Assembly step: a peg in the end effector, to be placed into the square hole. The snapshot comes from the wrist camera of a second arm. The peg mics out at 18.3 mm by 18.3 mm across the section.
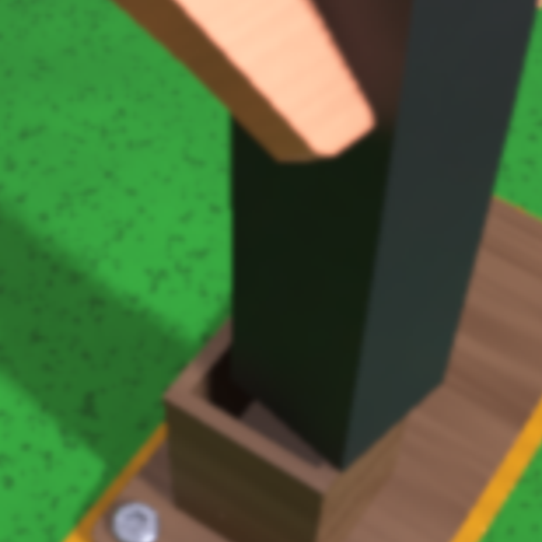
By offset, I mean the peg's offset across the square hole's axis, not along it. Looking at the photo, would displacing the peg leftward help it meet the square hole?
Yes

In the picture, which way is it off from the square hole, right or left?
right

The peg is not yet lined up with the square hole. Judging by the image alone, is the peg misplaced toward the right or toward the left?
Toward the right

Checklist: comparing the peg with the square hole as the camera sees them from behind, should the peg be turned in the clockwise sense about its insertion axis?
No

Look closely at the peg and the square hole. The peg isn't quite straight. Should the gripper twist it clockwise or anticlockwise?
anticlockwise
